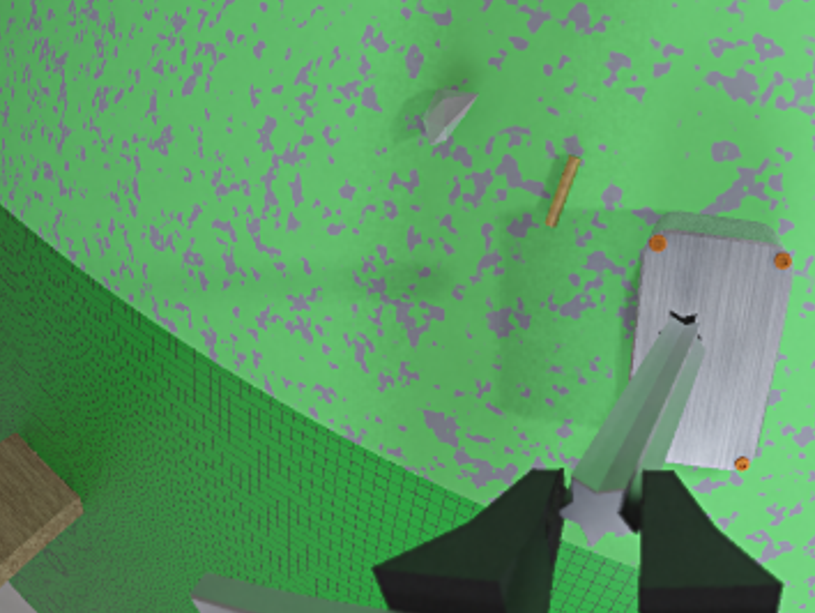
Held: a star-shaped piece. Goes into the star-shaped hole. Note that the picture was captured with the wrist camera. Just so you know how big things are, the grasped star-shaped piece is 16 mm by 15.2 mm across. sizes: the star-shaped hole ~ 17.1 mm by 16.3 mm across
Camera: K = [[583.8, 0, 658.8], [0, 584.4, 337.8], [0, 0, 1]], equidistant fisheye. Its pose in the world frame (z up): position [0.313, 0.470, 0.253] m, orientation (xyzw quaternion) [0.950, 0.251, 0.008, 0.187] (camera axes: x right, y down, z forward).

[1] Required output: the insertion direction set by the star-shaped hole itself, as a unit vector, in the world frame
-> [0.00, 0.00, -1.00]
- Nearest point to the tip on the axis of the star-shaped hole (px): (677, 359)
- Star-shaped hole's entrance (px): (680, 329)
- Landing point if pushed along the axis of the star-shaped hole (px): (686, 310)
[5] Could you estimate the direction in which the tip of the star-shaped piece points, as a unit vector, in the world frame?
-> [0.12, 0.02, -0.99]
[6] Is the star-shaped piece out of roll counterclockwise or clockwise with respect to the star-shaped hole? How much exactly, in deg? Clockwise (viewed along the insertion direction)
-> Clockwise, 1°
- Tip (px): (683, 338)
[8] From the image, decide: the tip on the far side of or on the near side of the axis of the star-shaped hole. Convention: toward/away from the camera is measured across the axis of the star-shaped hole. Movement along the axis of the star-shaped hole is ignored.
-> Near side
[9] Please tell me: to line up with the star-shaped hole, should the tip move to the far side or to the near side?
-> Far side
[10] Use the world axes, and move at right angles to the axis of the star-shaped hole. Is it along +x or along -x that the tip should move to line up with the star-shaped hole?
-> +x
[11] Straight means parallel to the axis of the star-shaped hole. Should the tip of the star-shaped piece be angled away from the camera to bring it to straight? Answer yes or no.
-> no
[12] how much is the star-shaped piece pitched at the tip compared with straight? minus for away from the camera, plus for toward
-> -2°
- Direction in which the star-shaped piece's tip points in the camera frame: [0.20, -0.31, 0.93]
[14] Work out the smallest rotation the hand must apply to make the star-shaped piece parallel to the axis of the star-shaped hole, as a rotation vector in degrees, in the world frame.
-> [-1, 7, 0]
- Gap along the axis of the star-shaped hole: 29 mm
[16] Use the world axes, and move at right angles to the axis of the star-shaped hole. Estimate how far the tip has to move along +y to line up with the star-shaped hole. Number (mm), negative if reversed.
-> -8
